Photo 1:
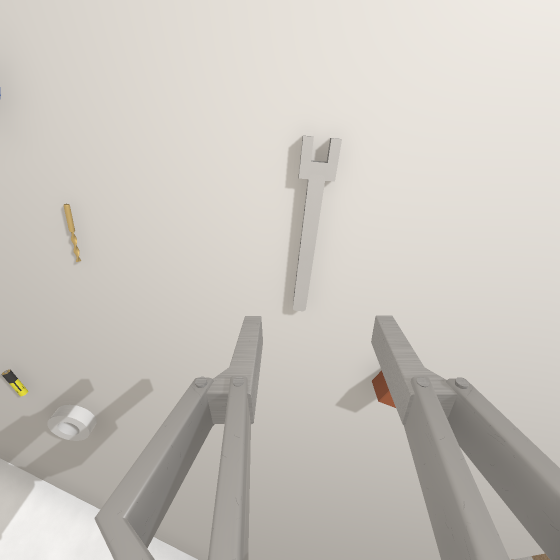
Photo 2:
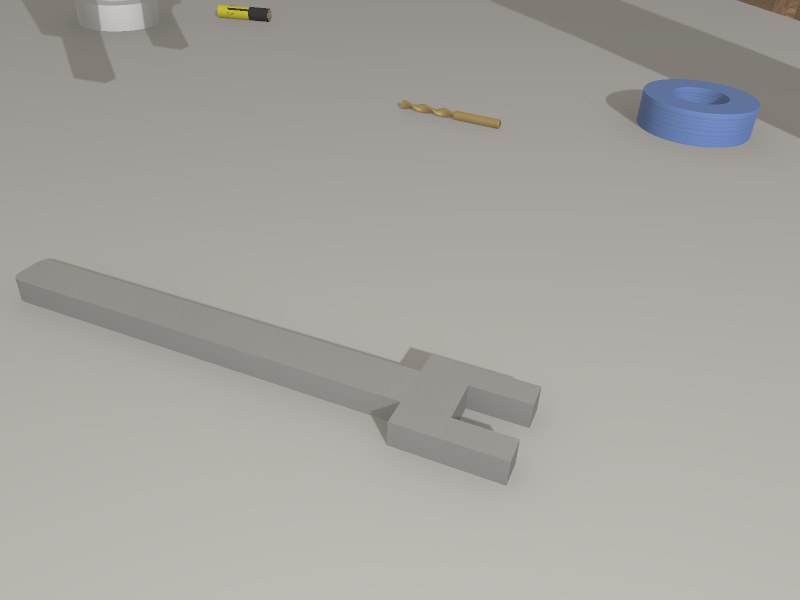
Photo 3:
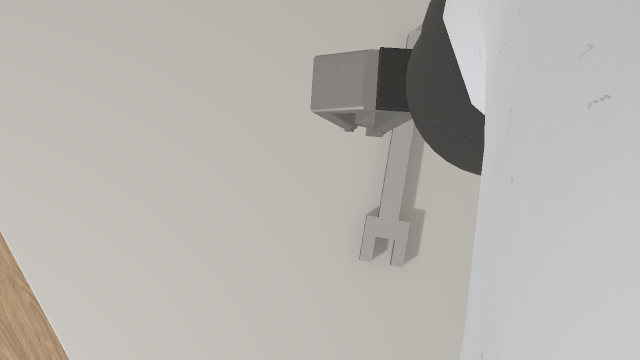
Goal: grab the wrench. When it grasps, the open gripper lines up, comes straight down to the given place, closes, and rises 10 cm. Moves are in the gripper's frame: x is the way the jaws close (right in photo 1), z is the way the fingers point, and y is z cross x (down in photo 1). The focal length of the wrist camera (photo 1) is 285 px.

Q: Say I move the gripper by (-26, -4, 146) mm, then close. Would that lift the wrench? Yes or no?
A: No

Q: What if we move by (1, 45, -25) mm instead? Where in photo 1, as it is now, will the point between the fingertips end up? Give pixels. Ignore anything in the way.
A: (319, 421)

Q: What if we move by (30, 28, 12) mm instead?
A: (359, 351)

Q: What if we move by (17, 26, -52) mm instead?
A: (363, 449)

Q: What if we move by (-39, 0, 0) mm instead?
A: (248, 329)

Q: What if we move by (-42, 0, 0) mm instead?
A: (243, 329)

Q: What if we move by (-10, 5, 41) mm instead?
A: (297, 298)

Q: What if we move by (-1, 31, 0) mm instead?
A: (313, 369)

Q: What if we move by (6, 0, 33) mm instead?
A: (321, 297)
